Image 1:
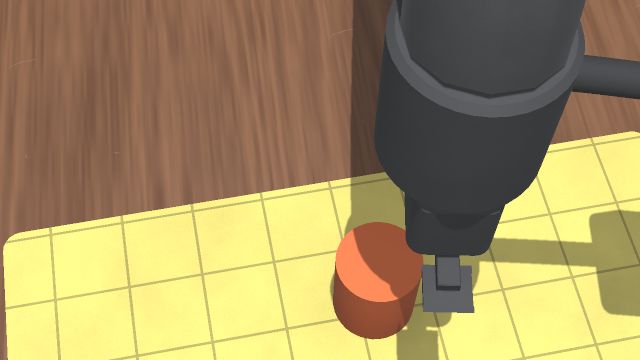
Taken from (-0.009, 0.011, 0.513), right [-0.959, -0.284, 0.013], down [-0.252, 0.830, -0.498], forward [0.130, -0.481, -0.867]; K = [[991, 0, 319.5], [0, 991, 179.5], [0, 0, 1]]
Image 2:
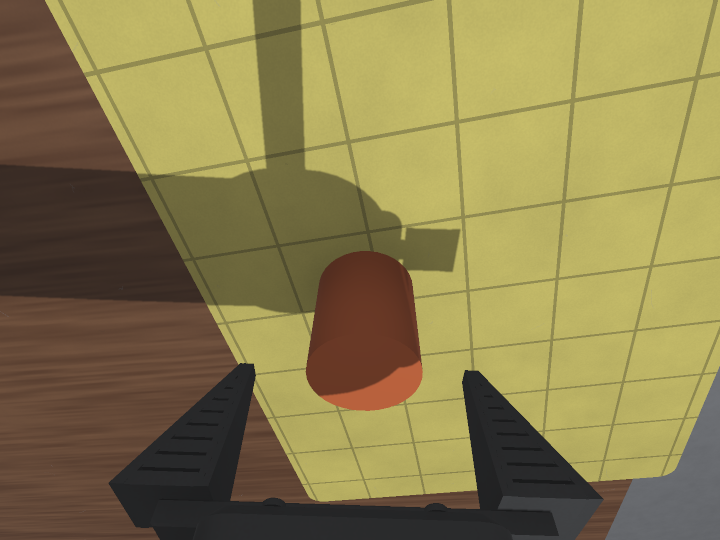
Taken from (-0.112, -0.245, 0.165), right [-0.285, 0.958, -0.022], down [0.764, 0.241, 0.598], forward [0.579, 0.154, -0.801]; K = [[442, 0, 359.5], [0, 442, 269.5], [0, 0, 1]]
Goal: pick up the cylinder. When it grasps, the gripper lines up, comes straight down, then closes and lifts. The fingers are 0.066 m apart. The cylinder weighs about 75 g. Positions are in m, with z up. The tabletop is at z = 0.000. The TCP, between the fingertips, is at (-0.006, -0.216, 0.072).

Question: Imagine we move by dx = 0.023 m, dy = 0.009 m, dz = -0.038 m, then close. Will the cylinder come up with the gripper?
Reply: Yes.

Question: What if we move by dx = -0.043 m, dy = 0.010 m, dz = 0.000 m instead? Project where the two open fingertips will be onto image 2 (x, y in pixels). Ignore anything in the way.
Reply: (317, 273) and (567, 281)

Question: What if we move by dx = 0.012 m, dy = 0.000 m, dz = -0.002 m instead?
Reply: (250, 388) and (447, 394)
